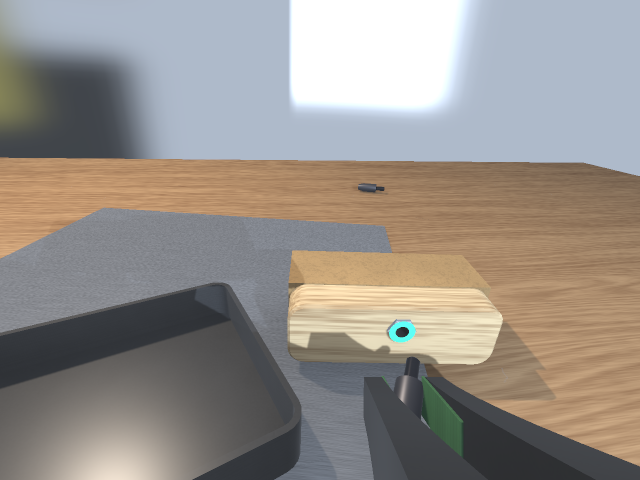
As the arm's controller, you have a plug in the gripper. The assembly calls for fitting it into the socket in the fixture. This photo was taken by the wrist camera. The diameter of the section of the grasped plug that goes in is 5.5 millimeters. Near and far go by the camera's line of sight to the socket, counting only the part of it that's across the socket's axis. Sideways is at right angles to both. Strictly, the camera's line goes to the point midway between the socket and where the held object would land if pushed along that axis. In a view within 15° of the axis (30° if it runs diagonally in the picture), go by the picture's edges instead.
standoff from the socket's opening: 15.1 mm

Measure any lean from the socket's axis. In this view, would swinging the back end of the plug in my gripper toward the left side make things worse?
Yes

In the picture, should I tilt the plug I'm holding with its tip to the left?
Yes
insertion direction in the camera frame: [-0.02, -0.42, 0.91]
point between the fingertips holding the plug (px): [402, 395]

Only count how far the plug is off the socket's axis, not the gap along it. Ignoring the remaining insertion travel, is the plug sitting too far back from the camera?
Yes.

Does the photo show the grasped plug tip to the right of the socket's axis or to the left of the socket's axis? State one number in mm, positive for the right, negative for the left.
+0.4
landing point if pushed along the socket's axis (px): [404, 334]
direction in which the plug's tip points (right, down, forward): [0.34, -0.58, 0.74]

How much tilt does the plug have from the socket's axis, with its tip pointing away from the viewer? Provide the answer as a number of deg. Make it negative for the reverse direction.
-4
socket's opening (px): [402, 332]
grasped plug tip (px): [413, 359]
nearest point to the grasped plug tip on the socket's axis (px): [411, 357]
